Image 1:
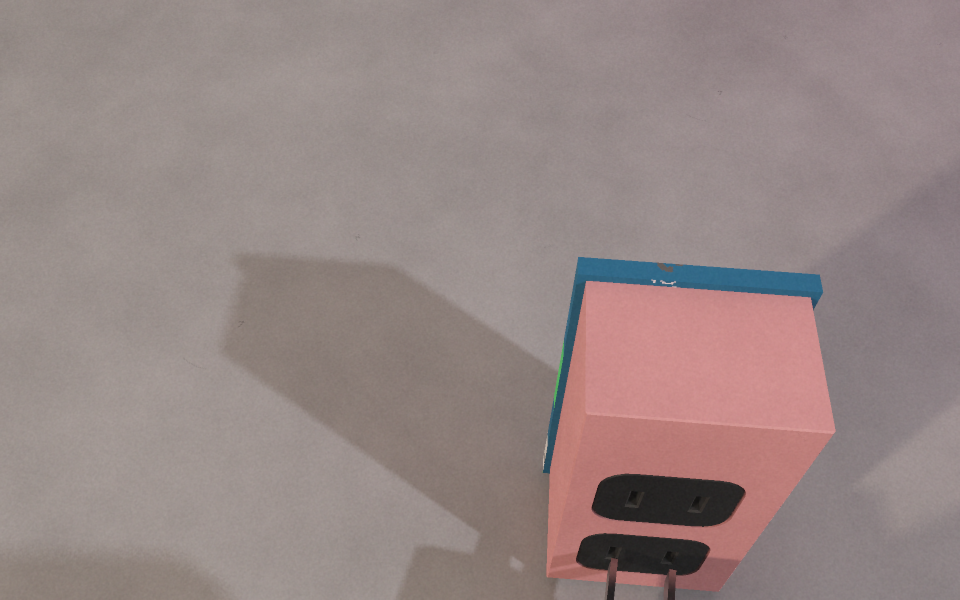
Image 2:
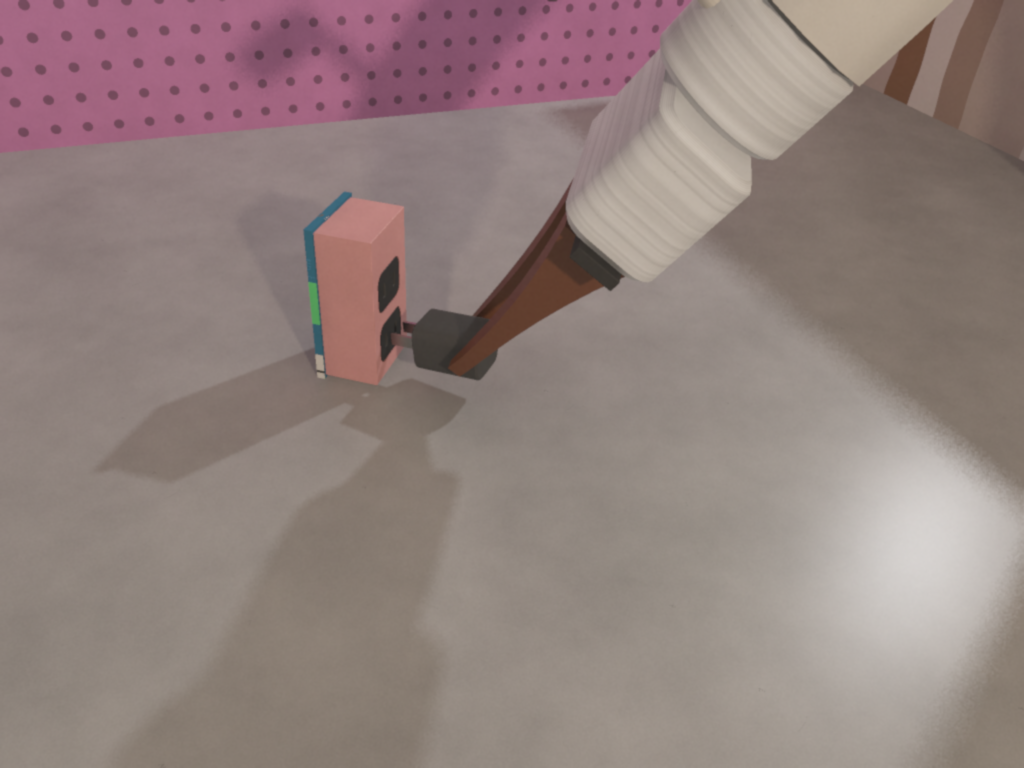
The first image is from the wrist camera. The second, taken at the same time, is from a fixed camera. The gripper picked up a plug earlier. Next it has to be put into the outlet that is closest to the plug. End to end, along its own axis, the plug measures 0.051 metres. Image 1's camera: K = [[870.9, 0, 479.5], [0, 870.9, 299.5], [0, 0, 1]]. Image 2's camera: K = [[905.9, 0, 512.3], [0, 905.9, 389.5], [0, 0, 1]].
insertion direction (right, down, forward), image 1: [0.08, -0.80, 0.60]
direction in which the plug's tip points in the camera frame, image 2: [-0.92, -0.20, 0.33]
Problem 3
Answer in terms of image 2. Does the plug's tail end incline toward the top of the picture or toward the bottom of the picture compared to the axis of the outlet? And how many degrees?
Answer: 0°
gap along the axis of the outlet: 3.8 mm
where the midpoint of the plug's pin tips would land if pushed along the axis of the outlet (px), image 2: (390, 330)
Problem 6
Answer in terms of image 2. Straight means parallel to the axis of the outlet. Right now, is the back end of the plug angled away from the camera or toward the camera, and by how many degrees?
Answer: Toward the camera, 9 degrees
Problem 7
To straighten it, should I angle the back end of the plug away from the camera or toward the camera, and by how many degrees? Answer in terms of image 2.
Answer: Away from the camera, 9 degrees
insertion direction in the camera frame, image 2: [-0.96, -0.20, 0.19]
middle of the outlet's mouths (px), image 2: (390, 333)
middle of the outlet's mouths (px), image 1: (641, 555)
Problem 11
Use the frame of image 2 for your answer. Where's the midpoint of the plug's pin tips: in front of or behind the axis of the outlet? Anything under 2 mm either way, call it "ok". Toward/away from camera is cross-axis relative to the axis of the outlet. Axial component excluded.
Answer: ok
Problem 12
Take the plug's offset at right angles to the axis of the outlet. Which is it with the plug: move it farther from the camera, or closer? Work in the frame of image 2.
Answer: Move it farther from the camera, 1.6 mm.
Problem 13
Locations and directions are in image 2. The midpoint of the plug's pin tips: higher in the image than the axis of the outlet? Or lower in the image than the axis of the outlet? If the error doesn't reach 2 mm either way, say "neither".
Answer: neither
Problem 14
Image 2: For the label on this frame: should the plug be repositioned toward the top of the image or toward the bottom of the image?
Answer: Bottom
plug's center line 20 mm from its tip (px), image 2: (431, 339)
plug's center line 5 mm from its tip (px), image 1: (639, 590)
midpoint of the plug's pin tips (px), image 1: (641, 568)
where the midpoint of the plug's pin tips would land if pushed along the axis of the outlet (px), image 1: (640, 552)
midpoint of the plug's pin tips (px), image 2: (397, 332)
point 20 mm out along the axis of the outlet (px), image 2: (427, 341)
